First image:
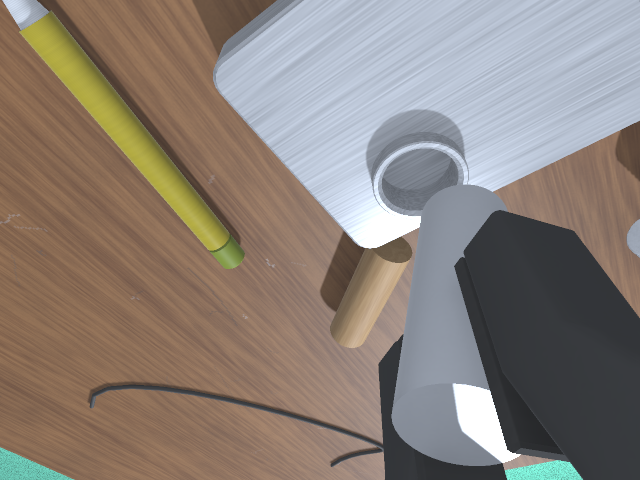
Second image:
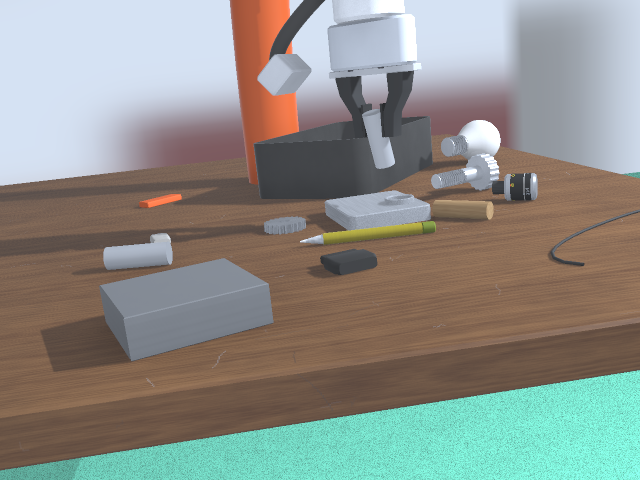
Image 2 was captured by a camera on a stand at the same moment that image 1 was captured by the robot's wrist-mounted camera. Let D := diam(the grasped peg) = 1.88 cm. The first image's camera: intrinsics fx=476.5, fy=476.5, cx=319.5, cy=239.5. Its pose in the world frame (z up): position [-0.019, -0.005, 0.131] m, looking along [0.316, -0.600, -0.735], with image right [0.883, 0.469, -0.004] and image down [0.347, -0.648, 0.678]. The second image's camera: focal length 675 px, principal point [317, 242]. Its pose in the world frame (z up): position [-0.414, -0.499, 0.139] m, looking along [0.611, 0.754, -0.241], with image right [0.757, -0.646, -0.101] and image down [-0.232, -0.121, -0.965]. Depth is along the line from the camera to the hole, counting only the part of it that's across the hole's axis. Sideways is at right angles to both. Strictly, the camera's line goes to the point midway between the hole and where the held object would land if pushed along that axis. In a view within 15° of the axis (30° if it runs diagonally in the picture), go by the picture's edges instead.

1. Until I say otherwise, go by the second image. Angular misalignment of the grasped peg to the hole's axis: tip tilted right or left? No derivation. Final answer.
right
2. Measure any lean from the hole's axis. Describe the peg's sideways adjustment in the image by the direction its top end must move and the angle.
Right, 9°
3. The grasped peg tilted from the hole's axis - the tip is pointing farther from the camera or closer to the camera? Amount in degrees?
farther, 12°
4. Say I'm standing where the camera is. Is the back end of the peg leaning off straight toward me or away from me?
Toward
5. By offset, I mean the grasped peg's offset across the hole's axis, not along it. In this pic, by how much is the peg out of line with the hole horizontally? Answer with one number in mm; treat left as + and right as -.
+10.6 mm
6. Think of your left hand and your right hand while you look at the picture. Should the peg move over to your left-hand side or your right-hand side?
It should move over to the right-hand side.
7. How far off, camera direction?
6.5 mm too far from the camera.
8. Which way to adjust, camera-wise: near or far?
Near.
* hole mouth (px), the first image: [420, 183]
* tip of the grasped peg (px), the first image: [463, 221]
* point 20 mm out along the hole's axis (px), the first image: [432, 229]
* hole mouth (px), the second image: [399, 196]
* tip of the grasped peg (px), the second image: [385, 164]
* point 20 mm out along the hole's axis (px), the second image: [397, 175]
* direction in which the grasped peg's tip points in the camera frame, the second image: [0.28, 0.87, 0.41]
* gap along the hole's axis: 0.0308 m
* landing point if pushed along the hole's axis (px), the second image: [387, 196]
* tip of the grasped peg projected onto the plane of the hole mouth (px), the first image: [439, 147]
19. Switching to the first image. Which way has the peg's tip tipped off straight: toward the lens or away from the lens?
Away from the lens, by 11°.
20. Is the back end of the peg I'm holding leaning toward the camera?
Yes.
